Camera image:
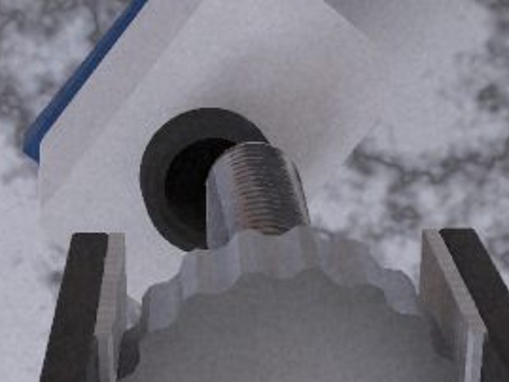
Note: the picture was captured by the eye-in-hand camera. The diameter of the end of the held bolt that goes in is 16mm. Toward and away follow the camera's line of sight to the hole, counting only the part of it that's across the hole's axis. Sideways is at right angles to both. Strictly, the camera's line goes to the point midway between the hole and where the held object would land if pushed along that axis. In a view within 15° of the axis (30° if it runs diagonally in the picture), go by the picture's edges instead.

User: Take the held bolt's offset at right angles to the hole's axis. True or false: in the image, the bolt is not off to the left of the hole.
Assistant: True
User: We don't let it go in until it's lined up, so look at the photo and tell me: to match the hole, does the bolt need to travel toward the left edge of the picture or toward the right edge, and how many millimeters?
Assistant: Toward the left edge, 5.9 mm
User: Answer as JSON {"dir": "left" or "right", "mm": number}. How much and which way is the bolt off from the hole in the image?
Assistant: {"dir": "right", "mm": 5.9}
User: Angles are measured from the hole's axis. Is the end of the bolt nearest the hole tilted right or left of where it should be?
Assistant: right
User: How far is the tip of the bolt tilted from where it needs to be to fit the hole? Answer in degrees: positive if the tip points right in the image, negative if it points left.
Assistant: +7°
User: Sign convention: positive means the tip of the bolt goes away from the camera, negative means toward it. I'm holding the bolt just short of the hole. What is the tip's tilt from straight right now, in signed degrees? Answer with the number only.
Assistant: -2
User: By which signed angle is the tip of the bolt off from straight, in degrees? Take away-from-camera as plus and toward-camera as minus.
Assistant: -2°
